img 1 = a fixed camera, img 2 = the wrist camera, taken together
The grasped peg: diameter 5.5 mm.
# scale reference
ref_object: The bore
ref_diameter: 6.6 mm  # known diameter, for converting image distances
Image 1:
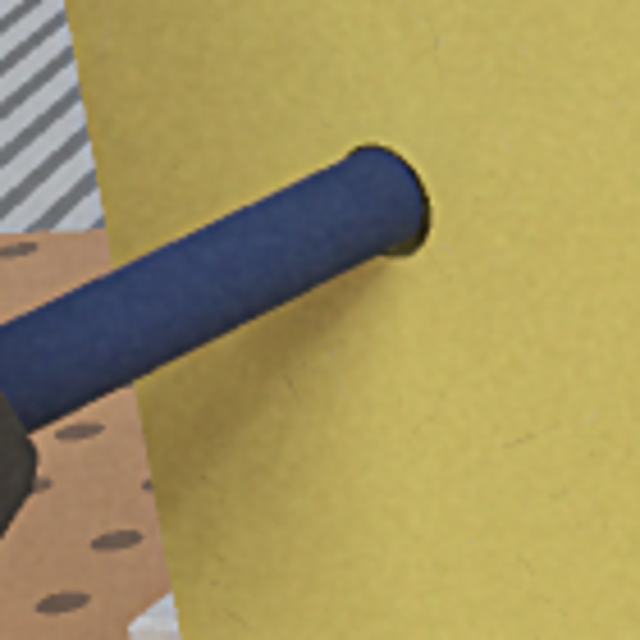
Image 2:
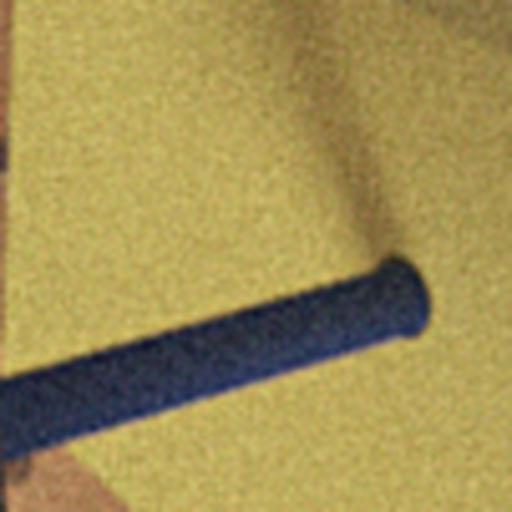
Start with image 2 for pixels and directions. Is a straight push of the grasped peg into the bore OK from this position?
Yes. It's lined up and straight, so slide it straight in.
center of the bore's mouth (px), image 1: (383, 201)
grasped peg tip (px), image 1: (381, 196)
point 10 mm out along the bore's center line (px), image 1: (264, 261)
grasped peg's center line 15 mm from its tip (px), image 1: (199, 287)
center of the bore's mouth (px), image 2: (401, 296)
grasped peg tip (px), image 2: (403, 299)
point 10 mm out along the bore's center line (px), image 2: (294, 328)
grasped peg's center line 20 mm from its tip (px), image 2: (181, 366)
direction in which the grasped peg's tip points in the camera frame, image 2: [0.85, -0.23, 0.47]
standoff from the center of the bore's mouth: 0.1 mm
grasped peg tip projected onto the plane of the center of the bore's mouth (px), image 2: (404, 299)
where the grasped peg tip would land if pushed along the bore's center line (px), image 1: (383, 195)
